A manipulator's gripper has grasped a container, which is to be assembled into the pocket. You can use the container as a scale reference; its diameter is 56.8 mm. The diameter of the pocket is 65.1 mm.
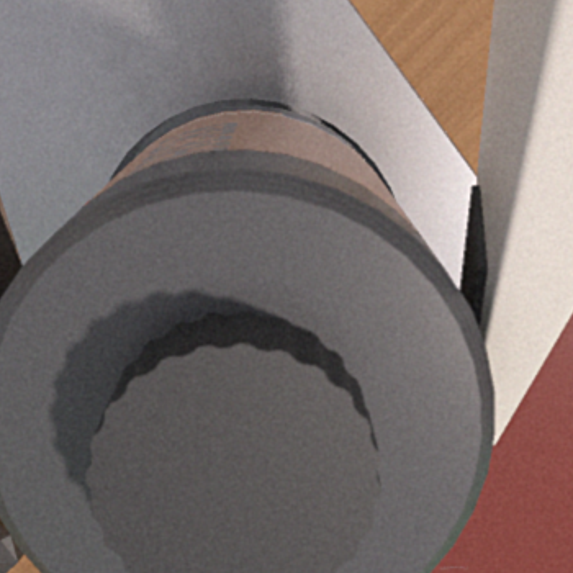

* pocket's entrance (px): (251, 260)
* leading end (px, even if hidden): (254, 253)
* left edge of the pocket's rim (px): (94, 260)
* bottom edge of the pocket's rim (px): (257, 405)
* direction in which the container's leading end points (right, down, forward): [-0.08, -0.33, 0.94]
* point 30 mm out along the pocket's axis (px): (234, 301)
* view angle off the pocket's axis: 15 degrees
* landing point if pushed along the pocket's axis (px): (259, 242)

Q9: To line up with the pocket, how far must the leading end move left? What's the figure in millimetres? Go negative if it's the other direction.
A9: 2

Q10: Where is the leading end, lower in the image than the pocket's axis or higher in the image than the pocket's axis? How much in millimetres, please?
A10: higher, 4 mm

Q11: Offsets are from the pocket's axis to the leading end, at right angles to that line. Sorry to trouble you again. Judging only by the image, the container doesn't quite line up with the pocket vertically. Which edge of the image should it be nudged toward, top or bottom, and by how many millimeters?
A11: Bottom, 4 mm

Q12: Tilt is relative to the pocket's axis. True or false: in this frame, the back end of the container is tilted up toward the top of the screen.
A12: True

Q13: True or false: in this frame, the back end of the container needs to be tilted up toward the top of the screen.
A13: False
